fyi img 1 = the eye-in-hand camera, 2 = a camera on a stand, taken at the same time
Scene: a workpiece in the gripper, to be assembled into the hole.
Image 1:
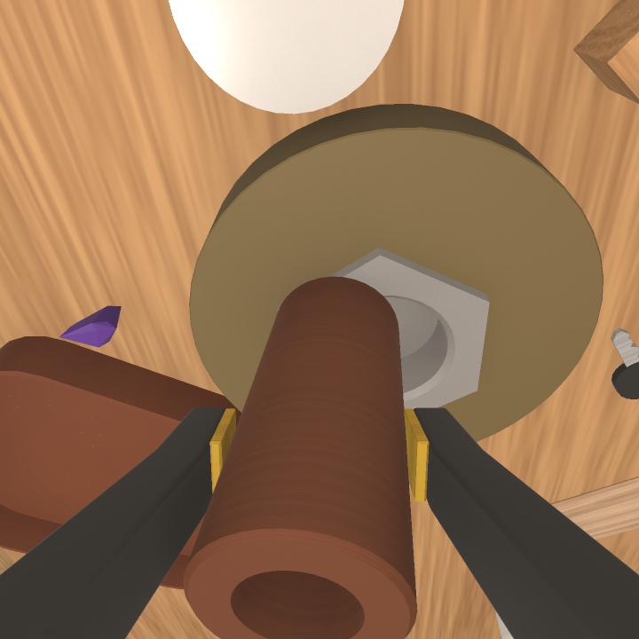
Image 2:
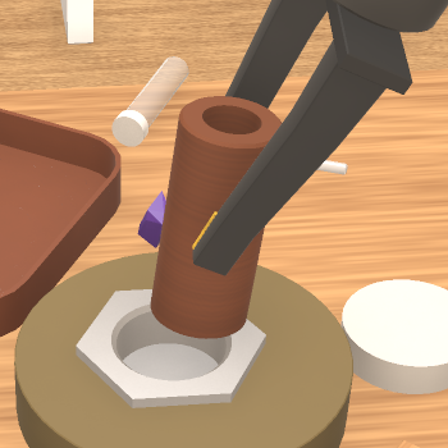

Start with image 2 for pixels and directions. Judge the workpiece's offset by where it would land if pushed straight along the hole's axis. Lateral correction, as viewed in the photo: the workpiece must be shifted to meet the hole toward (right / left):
Left
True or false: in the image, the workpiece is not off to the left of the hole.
True
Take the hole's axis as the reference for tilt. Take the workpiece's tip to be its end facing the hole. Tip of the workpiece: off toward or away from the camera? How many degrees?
Toward, 5°
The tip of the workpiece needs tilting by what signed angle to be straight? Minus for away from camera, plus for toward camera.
-5°
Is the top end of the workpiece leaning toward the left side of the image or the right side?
Right side
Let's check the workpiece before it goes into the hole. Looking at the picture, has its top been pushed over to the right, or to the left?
Right
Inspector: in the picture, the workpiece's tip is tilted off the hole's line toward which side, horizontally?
Left
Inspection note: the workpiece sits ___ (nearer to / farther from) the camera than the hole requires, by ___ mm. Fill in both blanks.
Farther from, 16 mm
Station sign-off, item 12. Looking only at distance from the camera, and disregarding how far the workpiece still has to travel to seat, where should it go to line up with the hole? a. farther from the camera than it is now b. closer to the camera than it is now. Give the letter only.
b
